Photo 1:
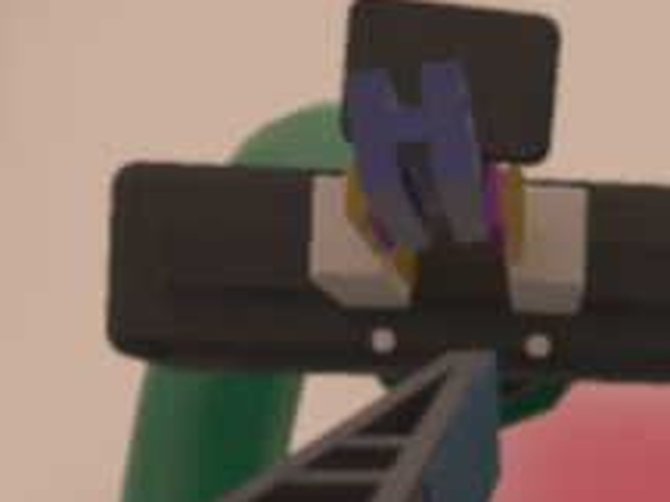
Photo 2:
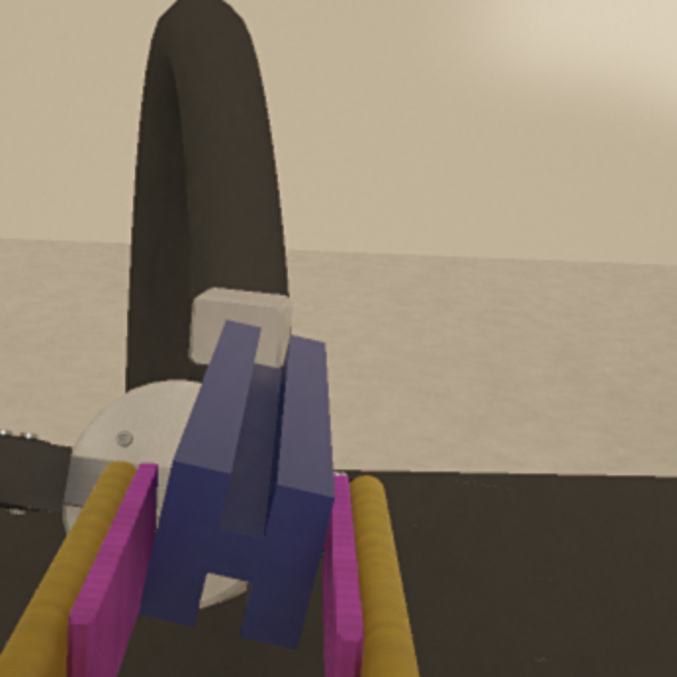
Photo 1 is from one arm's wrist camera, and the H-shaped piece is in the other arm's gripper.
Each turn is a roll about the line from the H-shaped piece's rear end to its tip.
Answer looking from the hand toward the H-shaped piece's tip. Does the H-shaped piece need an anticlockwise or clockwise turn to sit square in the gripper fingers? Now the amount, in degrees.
Anticlockwise, 10 degrees
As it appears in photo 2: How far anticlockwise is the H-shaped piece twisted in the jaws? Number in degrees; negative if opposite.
-10
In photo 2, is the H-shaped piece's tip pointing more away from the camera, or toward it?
Away
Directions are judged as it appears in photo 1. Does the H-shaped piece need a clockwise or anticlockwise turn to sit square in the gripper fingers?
Clockwise
